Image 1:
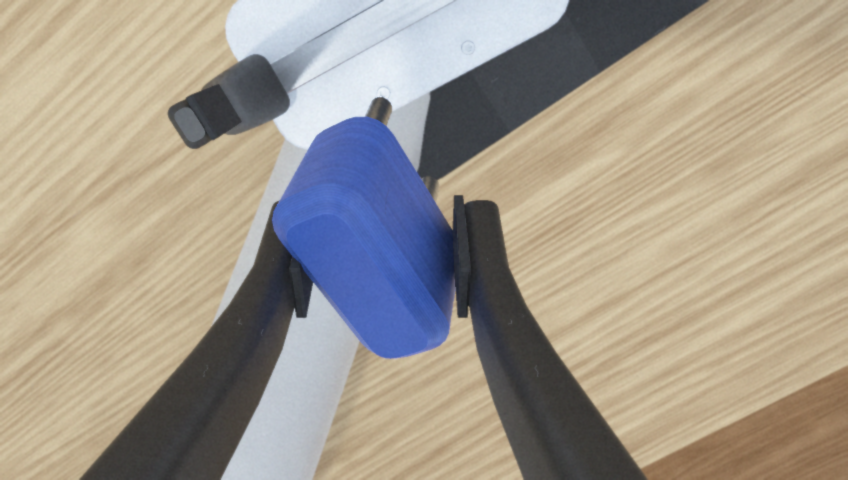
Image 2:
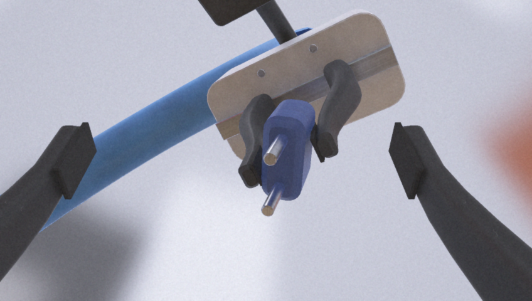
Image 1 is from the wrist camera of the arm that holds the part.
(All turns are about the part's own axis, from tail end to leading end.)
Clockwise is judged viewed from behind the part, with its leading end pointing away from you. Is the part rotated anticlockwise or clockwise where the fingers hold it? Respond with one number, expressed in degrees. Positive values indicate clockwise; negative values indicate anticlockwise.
-29.3
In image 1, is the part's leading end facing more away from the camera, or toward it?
Away
